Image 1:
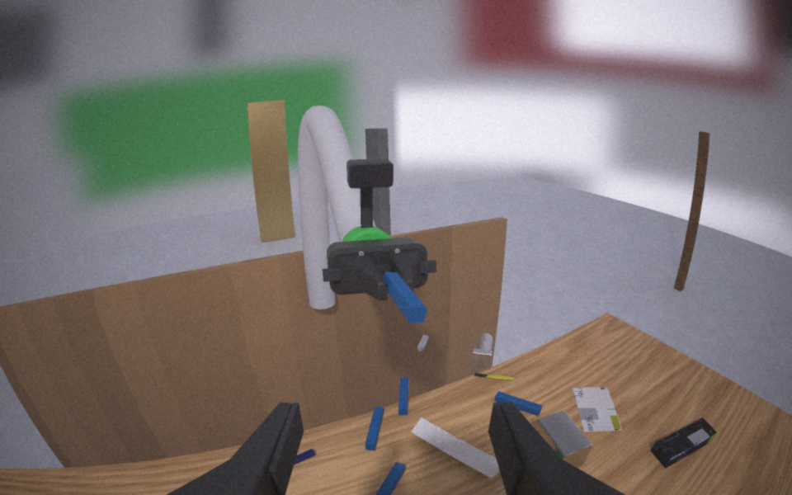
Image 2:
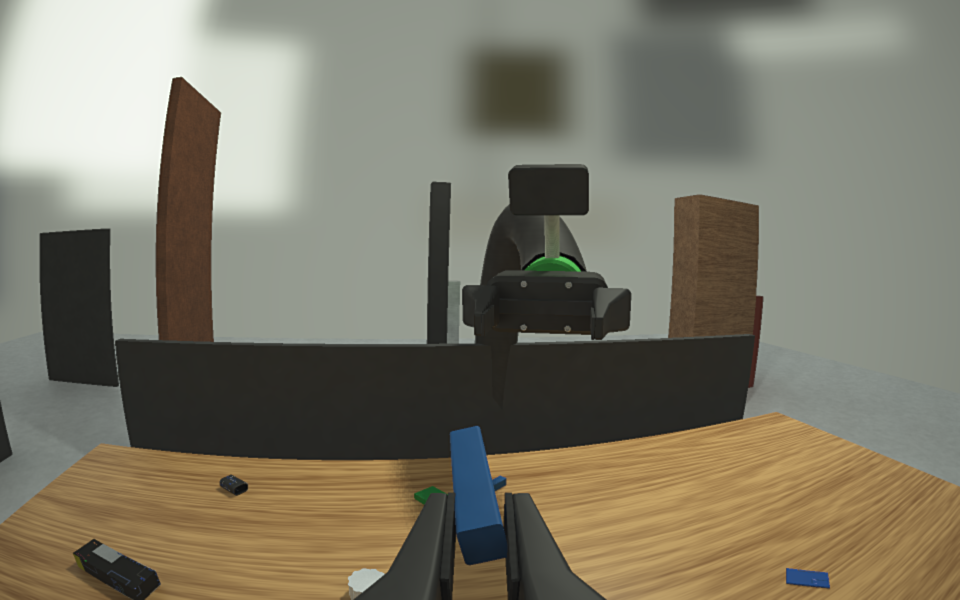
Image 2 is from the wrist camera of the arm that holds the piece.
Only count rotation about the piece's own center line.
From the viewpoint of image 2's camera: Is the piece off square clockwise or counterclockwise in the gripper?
Counterclockwise
